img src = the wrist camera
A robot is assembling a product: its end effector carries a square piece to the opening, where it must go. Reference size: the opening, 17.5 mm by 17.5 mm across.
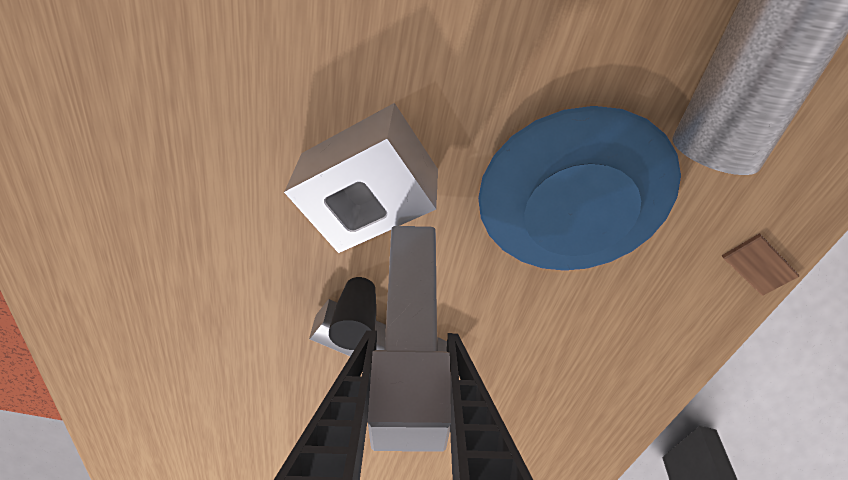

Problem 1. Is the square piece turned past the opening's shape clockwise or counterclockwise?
clockwise
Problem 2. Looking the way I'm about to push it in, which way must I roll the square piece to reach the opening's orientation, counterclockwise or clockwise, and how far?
Counterclockwise, 33°.
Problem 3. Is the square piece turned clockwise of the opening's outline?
Yes.
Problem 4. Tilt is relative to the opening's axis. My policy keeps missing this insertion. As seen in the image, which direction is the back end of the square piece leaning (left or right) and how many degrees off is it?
Right, 4 degrees
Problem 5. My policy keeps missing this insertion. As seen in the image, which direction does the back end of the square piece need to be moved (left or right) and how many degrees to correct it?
Left, 4 degrees
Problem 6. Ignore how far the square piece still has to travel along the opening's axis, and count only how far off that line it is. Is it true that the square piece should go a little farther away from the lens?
No
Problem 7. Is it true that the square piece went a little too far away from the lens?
Yes
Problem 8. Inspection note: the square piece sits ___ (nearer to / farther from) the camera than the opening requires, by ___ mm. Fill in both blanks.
Farther from, 9.0 mm
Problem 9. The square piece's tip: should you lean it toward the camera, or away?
away
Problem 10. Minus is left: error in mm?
23.0 mm
